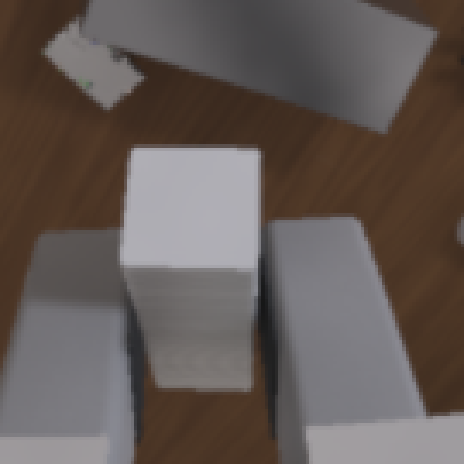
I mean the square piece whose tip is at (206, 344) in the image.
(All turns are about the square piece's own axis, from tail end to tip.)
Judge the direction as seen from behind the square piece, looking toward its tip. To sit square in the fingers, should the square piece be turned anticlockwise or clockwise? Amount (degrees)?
5° anticlockwise
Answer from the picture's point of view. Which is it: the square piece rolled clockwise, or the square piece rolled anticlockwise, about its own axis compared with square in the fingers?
Clockwise
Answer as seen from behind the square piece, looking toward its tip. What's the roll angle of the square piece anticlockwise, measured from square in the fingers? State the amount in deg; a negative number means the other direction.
-5
